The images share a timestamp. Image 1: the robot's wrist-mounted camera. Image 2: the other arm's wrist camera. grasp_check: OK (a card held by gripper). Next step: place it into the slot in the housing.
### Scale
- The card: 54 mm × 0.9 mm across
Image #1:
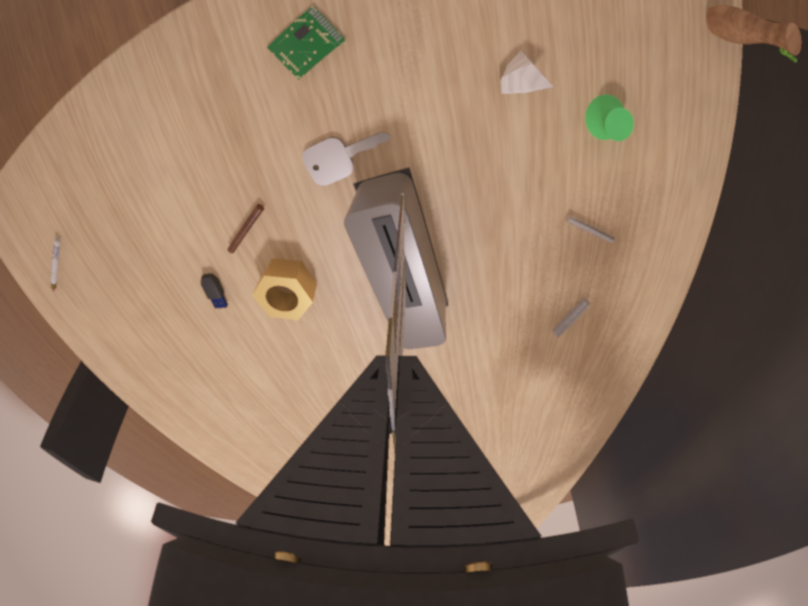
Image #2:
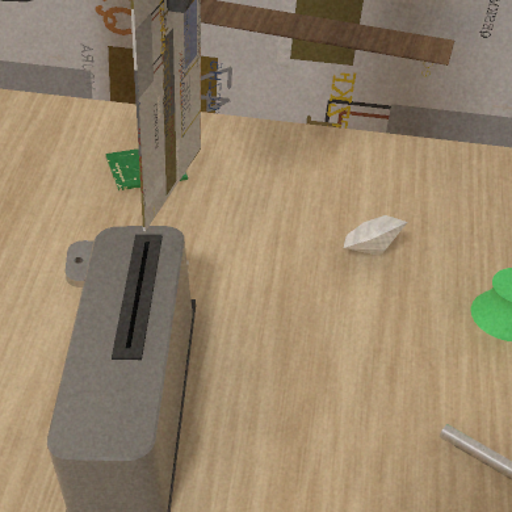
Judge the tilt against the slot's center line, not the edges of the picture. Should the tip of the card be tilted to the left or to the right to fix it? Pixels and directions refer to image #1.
The tip should be tilted to the right.

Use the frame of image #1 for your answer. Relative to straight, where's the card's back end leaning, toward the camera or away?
It's leaning toward the camera.

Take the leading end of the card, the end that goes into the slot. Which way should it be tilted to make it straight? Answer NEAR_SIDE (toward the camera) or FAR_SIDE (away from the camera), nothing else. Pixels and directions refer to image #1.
NEAR_SIDE

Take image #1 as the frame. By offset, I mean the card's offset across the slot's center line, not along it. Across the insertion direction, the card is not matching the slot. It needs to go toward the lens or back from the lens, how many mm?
Back from the lens, 29 mm.

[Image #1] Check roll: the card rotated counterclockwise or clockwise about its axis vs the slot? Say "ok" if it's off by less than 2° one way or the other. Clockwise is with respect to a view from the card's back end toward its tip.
Clockwise

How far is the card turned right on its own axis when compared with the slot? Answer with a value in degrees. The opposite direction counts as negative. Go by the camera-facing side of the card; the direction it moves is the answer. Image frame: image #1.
+15
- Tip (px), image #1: (403, 250)
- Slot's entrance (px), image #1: (399, 266)
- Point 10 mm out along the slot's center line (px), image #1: (397, 278)
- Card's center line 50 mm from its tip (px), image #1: (398, 329)
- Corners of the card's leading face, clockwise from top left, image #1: (401, 196), (403, 196), (405, 296), (403, 296)
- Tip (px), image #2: (173, 188)
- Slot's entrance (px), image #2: (138, 292)
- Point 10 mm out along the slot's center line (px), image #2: (134, 270)
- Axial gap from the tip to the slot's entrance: 25 mm
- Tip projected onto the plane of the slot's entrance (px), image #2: (179, 243)
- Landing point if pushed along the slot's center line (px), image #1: (407, 222)

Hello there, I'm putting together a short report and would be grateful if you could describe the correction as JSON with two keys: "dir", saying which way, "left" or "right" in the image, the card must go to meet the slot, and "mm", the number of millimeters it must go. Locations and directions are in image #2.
{"dir": "left", "mm": 17}

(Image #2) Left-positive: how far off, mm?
-17 mm
